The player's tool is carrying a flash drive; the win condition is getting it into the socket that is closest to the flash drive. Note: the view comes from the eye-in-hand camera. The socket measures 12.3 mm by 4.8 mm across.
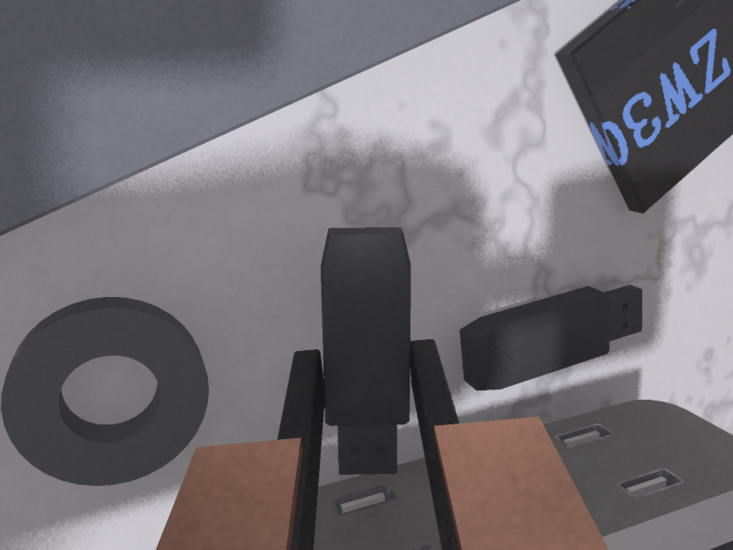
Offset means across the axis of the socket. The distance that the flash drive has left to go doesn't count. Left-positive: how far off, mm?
-1.1 mm

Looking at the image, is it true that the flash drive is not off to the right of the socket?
No

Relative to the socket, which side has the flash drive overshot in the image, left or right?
Right

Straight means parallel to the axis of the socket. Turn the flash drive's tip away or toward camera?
away

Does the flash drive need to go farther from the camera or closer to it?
Closer to the camera, by 1.2 mm.

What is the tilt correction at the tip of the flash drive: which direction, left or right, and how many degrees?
Right, 2.6°

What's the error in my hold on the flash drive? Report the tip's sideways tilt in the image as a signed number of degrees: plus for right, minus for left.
-2.6°

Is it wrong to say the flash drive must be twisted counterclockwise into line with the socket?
No

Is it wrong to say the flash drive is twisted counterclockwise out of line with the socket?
Yes
